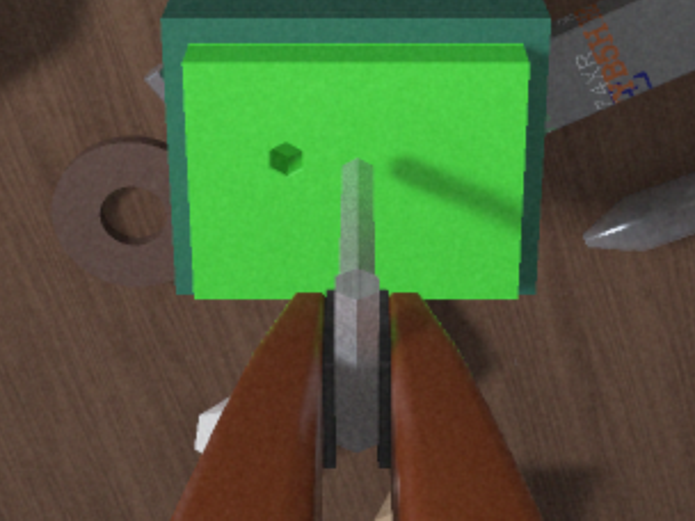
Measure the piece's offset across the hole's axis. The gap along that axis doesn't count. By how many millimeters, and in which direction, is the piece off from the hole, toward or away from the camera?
3 mm toward the camera

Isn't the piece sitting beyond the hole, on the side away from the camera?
No

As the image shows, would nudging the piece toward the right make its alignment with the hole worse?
Yes

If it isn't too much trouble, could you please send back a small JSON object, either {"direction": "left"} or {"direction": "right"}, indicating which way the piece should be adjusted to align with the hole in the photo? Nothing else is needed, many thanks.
{"direction": "left"}

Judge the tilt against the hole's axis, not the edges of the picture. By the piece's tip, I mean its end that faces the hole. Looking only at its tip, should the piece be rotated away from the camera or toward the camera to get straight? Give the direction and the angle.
Away from the camera, 4°

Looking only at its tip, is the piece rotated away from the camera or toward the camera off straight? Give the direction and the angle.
Toward the camera, 4°
